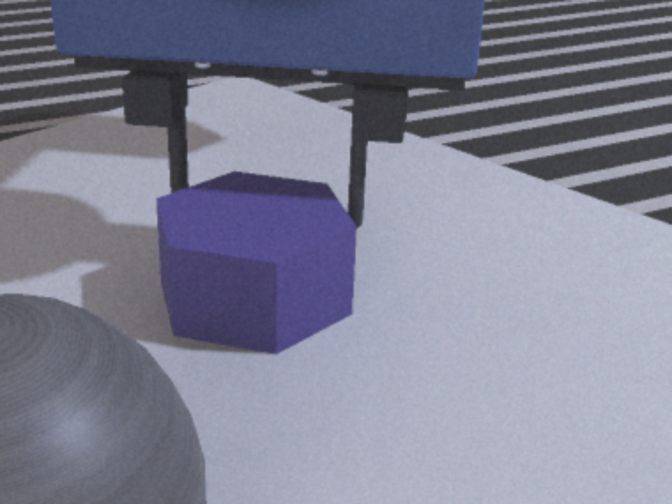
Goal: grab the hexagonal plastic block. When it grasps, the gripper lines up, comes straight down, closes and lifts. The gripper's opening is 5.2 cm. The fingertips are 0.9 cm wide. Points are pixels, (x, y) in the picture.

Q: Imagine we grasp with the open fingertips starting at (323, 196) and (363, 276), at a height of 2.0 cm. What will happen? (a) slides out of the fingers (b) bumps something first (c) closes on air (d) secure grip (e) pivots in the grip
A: a
